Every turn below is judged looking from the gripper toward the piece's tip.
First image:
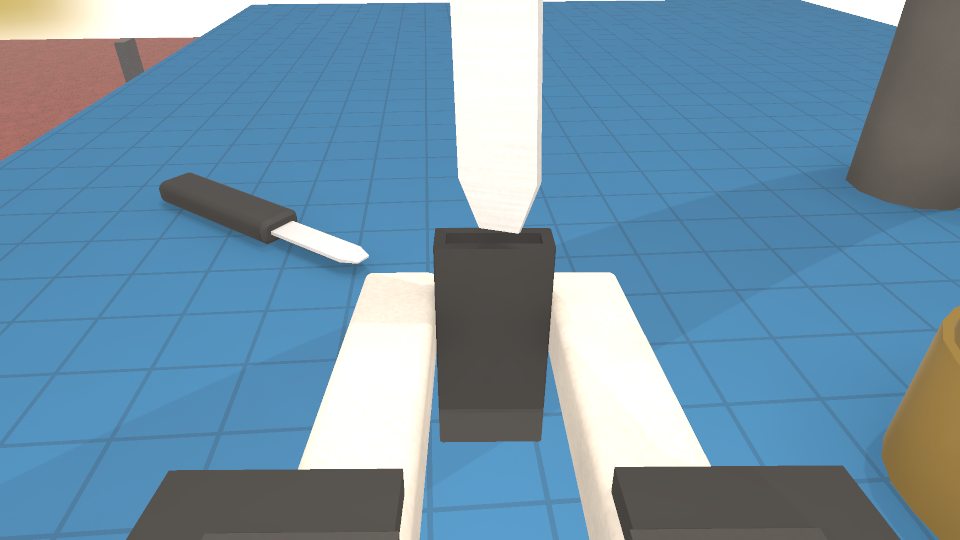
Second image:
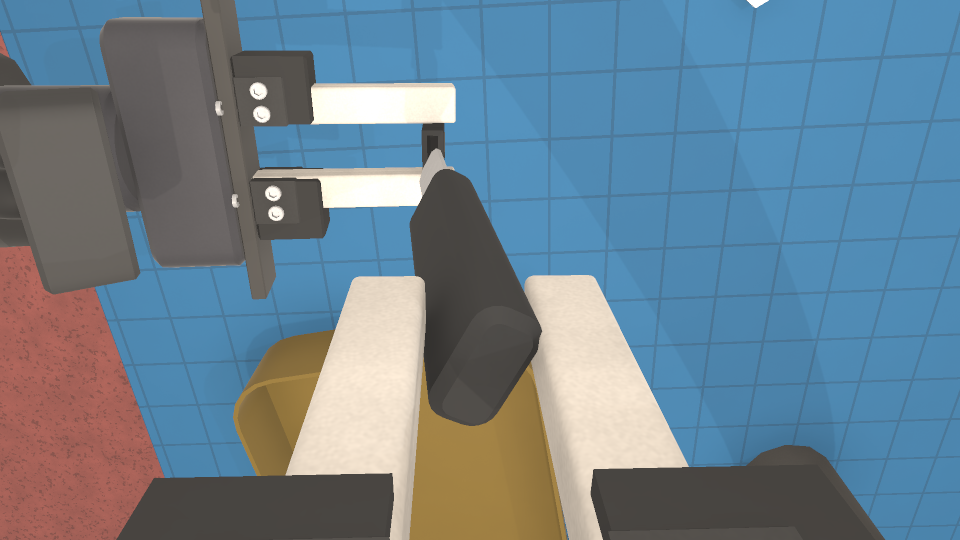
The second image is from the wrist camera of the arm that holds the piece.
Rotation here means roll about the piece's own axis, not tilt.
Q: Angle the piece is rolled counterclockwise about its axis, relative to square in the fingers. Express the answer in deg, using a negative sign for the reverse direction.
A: -28
